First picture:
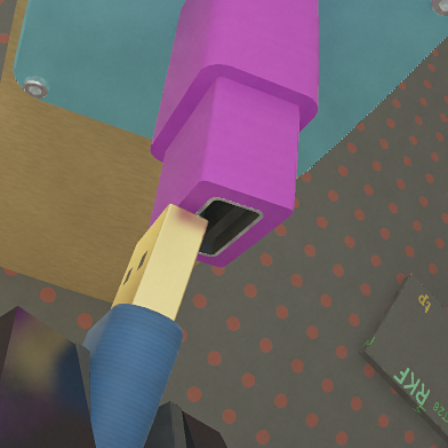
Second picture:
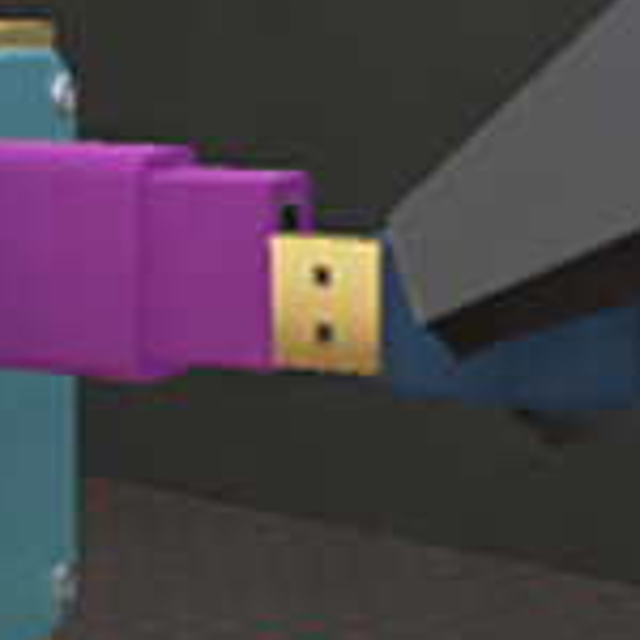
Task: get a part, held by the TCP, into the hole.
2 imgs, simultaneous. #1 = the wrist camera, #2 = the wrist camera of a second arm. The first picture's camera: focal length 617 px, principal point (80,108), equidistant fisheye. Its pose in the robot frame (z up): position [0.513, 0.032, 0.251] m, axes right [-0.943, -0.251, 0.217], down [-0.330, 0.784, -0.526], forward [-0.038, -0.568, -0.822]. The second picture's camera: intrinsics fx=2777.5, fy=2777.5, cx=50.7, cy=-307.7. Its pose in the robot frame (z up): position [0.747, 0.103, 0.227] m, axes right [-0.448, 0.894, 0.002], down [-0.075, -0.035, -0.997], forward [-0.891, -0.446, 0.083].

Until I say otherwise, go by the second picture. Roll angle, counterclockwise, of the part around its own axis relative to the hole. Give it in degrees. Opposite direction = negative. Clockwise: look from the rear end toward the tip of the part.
1
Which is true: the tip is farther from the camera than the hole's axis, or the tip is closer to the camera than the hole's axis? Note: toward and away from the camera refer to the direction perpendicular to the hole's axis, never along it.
closer
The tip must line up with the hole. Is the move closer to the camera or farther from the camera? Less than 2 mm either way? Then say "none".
farther
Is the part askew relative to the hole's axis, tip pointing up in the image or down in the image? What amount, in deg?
up, 1 degree
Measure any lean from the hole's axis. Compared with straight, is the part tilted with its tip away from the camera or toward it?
It's tilted with its tip away from the camera.
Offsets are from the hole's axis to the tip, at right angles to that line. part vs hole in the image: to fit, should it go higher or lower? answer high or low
high
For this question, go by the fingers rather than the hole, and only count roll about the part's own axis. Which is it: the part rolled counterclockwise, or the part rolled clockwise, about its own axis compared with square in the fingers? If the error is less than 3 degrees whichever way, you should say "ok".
counterclockwise
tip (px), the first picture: (170,232)
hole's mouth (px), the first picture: (213,229)
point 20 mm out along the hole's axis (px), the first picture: (179,411)
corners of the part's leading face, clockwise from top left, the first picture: (170,201), (210,219), (170,258), (136,243)
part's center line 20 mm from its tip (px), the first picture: (105,402)
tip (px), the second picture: (282,297)
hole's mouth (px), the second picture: (289,270)
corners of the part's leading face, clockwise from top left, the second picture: (269,236), (292,231), (294,357), (271,364)
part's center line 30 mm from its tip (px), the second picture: (575,321)
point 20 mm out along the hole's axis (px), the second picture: (488,282)
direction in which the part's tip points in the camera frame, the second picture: [-0.83, 0.05, 0.56]
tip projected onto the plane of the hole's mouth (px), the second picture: (274,296)
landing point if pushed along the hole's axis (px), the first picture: (172,225)
